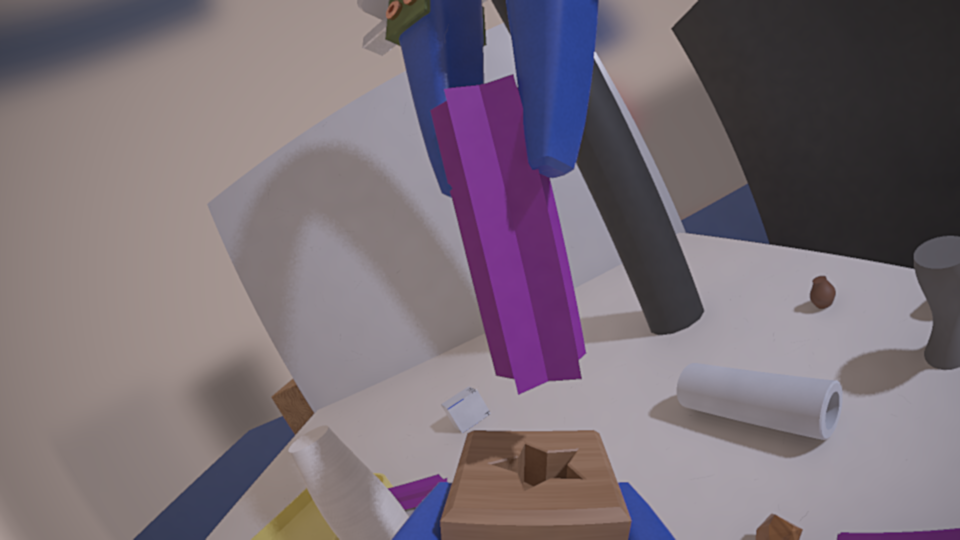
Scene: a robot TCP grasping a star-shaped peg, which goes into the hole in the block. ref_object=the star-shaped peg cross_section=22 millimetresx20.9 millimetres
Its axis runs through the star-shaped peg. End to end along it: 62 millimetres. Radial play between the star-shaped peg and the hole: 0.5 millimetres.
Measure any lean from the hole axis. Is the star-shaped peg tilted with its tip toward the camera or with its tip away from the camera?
It's tilted 6° with its tip away from the camera.

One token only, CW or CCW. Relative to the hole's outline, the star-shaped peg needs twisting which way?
CCW

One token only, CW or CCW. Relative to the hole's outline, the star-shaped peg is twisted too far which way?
CW

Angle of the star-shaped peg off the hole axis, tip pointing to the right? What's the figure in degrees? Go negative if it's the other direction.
12

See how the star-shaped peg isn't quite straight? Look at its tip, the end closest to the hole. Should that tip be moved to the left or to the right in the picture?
Left

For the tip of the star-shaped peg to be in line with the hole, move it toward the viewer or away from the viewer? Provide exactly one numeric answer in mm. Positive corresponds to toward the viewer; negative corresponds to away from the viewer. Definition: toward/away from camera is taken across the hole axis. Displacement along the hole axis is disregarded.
-2

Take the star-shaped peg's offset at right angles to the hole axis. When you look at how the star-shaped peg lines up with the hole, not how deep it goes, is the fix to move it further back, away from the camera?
Yes

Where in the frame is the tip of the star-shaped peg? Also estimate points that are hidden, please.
(543, 370)

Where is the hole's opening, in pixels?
(540, 463)

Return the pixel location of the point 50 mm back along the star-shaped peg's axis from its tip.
(492, 147)

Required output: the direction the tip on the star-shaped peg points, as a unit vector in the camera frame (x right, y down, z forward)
[0.23, 0.96, 0.14]

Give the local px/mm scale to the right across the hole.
4.0

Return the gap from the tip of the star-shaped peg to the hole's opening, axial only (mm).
26 mm

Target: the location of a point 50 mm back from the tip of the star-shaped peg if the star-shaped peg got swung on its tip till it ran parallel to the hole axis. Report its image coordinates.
(542, 145)

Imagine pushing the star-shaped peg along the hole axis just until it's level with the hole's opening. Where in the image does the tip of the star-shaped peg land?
(540, 468)

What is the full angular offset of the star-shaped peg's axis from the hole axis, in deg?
13°
